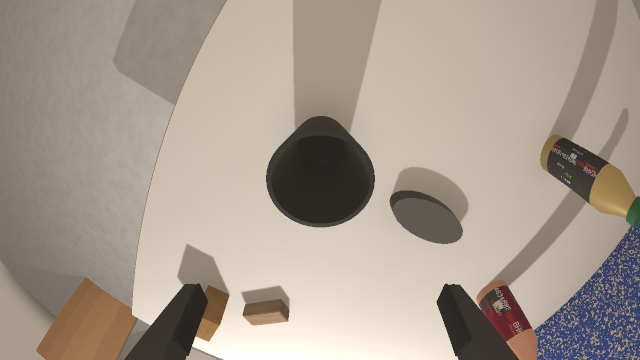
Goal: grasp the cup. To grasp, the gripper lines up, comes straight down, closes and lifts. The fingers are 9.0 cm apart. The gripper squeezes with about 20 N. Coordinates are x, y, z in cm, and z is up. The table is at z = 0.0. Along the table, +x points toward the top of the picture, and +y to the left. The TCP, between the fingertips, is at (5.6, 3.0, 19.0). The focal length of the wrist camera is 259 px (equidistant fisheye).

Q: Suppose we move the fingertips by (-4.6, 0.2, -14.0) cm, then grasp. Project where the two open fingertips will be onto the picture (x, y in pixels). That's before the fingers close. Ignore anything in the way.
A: (270, 204) and (369, 204)

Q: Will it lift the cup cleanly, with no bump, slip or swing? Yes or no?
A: No
